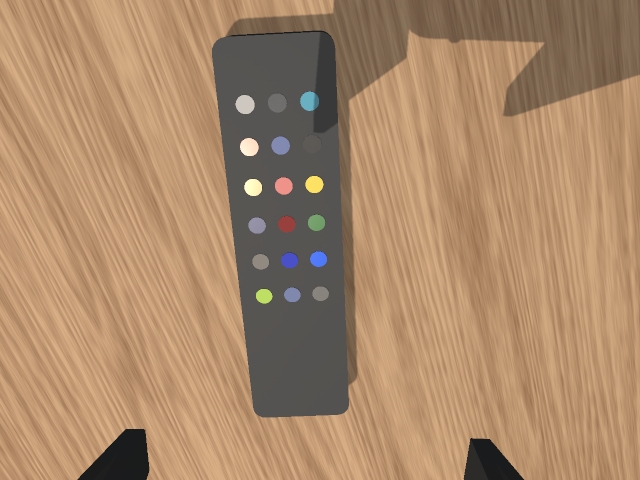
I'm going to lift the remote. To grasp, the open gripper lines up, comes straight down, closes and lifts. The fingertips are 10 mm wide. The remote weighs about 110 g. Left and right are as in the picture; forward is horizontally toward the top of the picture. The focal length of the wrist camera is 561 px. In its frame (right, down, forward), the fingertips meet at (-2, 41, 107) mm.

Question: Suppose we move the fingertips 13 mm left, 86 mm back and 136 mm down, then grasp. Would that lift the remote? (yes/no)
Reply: yes
